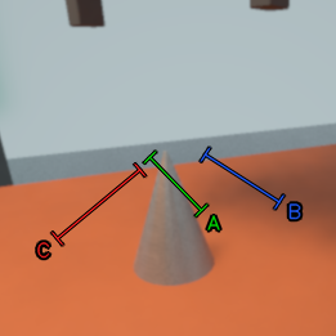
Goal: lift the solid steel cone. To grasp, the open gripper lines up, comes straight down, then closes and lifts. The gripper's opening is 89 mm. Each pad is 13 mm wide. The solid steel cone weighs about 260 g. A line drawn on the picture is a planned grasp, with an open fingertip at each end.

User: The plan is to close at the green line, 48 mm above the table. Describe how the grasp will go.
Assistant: It's held firmly, and lifts cleanly.
